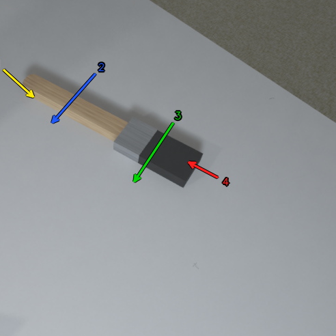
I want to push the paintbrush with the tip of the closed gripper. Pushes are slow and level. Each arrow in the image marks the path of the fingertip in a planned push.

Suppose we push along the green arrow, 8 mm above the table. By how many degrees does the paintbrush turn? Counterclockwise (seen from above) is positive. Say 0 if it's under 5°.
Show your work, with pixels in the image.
The push goes from [172, 123] to [134, 181].
In the image, it goes mostly down.
The center of mass is at [115, 129].
The push's line passes right of the center of mass.
Pushing down, right of the center of mass, turns it clockwise.
Answer: -35
